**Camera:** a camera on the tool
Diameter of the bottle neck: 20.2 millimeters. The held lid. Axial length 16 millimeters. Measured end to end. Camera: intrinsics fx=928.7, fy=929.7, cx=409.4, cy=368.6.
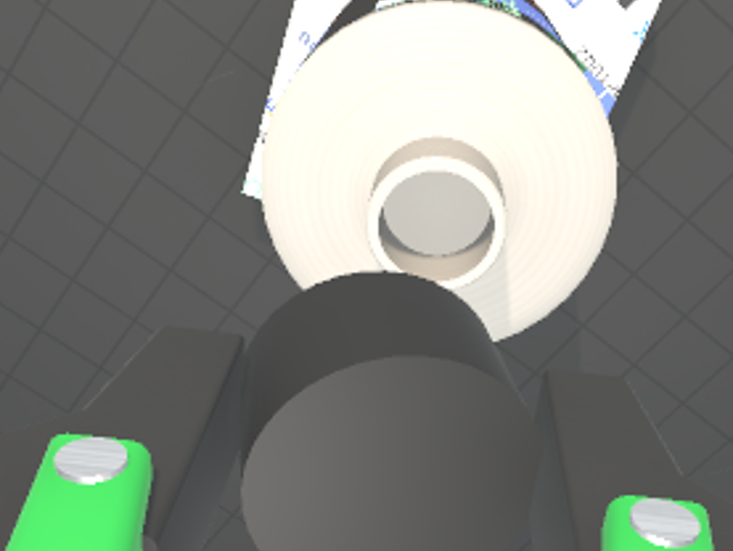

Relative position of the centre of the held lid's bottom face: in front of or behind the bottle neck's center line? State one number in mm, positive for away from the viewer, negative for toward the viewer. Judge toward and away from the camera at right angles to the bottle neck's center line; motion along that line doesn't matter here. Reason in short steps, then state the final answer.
Leading end at (369, 388), bottle neck at (436, 227)
Gap along the axis ≈ 43.4 mm
Pushed straight on, it lands at (392, 237)
Its miss has a component of 14.1 px away from the viewer
Scale that way ≈ 6.69 px/mm
Offset = 14.1 / 6.69 = 2.1 mm
Answer: +2.1
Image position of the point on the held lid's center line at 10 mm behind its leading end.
(385, 446)
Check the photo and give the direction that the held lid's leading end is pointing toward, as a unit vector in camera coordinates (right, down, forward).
[-0.18, -0.51, 0.84]
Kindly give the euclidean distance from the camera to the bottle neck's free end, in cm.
13.3 cm
